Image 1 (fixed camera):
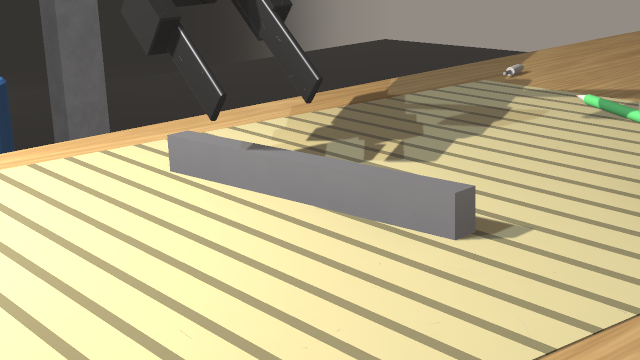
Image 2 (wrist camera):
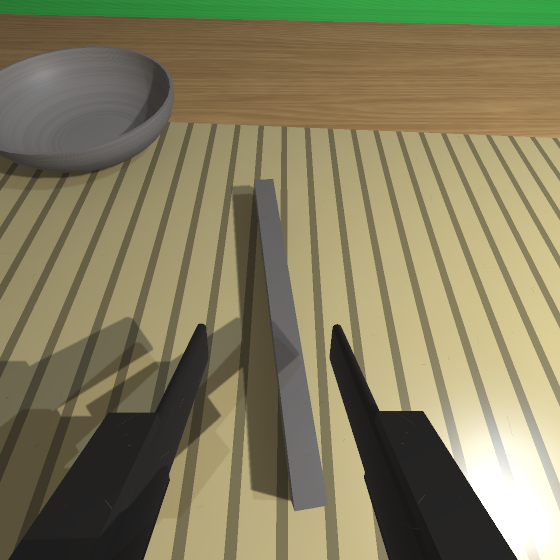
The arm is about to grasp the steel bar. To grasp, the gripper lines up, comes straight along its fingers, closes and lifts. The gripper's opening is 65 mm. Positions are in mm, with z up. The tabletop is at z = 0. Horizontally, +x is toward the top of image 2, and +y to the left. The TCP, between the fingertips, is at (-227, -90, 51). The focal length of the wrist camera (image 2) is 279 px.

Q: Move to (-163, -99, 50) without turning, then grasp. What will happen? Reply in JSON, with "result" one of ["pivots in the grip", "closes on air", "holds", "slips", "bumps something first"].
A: {"result": "closes on air"}

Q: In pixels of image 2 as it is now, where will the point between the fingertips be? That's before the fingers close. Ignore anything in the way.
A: (285, 245)
